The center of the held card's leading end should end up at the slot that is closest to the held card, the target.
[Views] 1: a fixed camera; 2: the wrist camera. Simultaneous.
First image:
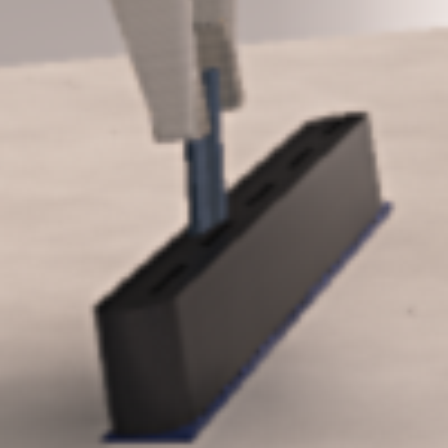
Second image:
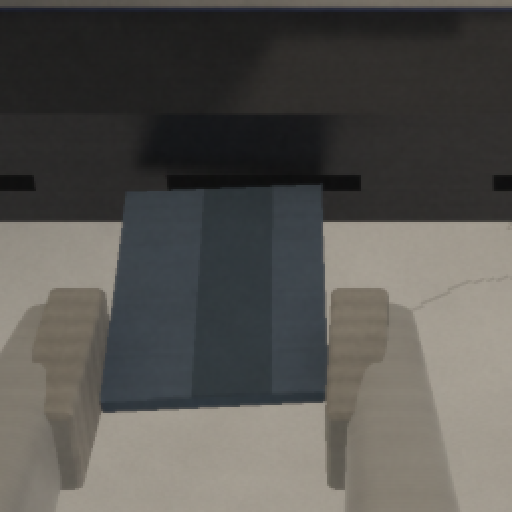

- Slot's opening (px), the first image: [217, 233]
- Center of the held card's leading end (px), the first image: [208, 226]
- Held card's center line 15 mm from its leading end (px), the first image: [204, 154]
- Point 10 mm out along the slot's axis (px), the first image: [210, 187]
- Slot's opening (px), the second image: [263, 182]
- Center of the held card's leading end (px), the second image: [225, 193]
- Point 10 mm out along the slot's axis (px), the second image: [257, 234]
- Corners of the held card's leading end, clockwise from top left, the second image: [126, 190], [322, 182], [322, 195], [128, 203]
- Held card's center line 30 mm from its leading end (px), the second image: [216, 387]
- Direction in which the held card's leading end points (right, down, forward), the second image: [-0.06, -0.60, 0.80]
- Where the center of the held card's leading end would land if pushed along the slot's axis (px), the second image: [227, 180]
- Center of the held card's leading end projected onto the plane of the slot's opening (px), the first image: [210, 238]
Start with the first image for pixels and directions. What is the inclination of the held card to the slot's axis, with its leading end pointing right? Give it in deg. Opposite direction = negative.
-5
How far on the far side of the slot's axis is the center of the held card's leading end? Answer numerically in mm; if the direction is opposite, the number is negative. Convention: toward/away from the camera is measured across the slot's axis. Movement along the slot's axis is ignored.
-4.3
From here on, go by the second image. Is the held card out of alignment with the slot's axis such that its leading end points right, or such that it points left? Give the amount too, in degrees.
Left, 4 degrees
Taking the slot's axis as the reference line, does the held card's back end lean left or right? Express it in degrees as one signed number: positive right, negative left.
+4
